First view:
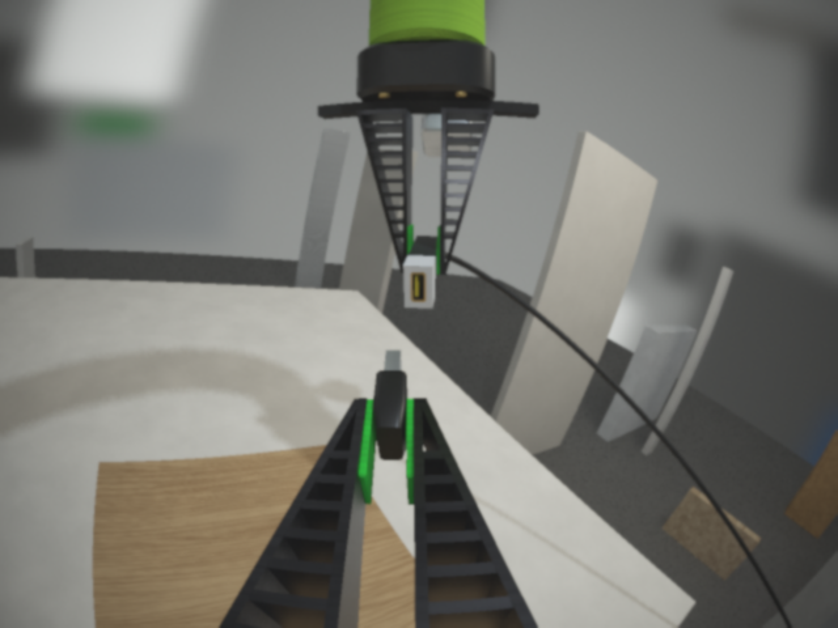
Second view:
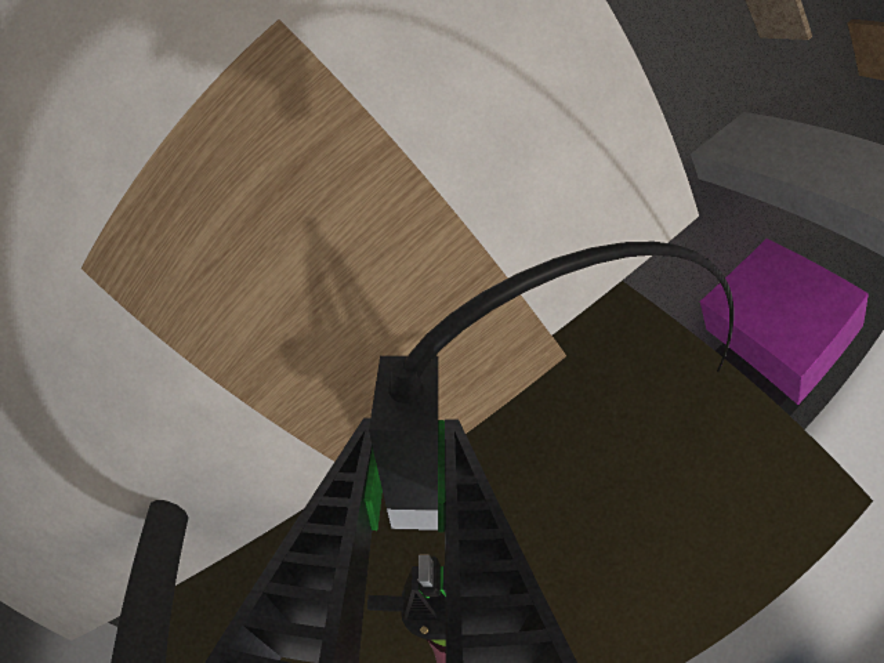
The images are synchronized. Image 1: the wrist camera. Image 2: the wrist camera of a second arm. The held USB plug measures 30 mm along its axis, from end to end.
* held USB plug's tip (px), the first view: (394, 365)
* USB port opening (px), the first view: (418, 287)
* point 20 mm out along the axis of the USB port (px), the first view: (412, 307)
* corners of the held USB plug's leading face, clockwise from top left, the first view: (385, 349), (401, 349), (402, 381), (387, 381)
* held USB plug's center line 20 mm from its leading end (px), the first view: (391, 414)
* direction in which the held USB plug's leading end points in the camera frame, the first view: [-0.01, -0.51, 0.86]
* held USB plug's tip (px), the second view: (423, 567)
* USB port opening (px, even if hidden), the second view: (416, 497)
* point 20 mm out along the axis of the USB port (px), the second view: (418, 524)
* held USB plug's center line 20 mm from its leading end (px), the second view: (430, 577)
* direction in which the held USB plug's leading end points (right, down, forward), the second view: [-0.13, -0.72, -0.68]
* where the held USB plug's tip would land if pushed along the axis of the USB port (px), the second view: (417, 504)
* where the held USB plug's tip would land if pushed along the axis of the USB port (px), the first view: (419, 282)
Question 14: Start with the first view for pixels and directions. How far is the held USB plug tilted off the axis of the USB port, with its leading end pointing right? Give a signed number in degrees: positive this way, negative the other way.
-8
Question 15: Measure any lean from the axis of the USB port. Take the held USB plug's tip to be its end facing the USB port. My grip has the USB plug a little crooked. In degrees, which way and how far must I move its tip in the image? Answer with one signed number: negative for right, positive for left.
-8°
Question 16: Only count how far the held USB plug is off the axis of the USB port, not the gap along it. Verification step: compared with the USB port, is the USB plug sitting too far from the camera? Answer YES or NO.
NO
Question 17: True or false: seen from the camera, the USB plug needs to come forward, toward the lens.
False
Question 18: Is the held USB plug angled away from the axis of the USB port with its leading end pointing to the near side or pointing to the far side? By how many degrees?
1° to the near side
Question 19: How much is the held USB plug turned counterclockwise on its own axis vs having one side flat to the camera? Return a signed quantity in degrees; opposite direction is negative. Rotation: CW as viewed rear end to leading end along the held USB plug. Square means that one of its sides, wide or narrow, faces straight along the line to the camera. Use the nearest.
5
